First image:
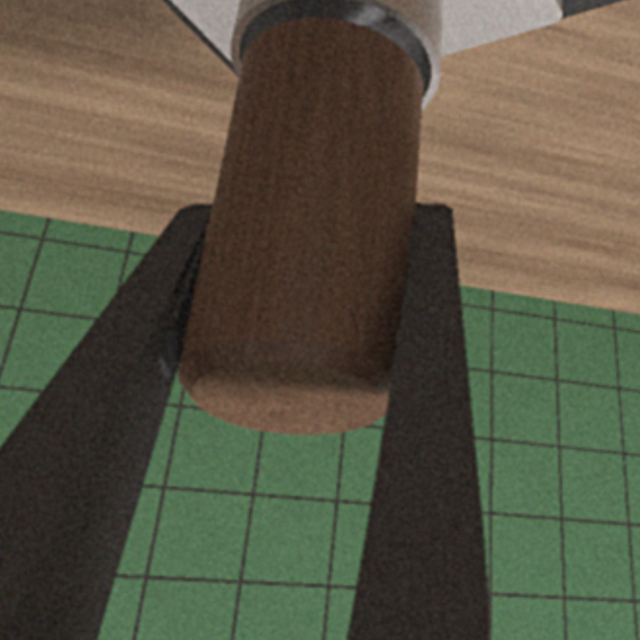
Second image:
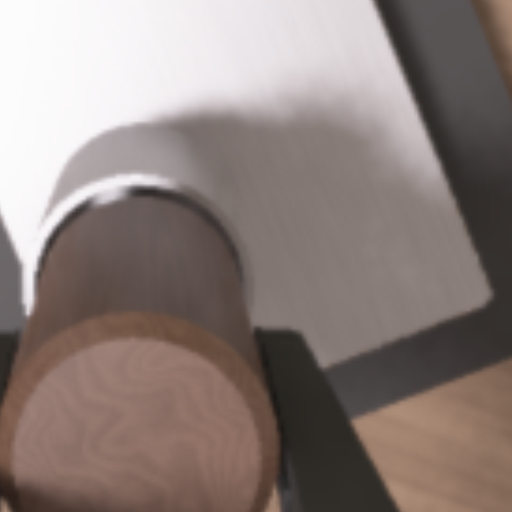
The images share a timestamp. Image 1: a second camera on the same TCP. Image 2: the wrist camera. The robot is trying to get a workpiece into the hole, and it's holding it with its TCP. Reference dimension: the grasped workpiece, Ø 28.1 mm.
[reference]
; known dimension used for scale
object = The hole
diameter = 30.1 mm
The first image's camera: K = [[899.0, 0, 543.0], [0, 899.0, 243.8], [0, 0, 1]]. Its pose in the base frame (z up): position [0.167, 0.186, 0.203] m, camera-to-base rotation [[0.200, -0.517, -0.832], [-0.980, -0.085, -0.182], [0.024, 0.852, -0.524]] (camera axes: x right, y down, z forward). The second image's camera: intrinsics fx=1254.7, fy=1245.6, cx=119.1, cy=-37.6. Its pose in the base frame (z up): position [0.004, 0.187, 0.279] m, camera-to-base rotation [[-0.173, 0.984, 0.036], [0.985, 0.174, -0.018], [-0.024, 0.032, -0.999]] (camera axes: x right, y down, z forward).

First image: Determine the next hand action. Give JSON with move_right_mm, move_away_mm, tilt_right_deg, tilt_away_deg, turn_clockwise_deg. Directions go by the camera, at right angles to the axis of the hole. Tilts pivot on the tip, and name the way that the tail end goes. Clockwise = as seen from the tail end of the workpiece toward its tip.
{"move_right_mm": 0.2, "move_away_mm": -0.1, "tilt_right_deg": 0, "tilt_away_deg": 0, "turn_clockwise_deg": 0}
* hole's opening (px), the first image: [337, 67]
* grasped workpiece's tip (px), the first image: [335, 73]
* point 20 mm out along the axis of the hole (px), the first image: [324, 168]
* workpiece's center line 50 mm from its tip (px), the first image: [297, 362]
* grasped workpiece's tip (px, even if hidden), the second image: [140, 291]
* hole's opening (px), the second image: [138, 288]
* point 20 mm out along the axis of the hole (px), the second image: [137, 335]
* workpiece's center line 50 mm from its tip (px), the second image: [136, 437]
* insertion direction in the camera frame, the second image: [0.02, -0.03, 1.00]
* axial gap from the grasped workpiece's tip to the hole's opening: 1.3 mm
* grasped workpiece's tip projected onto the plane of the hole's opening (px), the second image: [140, 288]
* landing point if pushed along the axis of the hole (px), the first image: [336, 67]

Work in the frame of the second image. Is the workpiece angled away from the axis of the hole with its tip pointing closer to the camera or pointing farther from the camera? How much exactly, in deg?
0°

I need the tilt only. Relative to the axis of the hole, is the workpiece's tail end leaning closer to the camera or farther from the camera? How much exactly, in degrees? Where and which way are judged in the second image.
0°
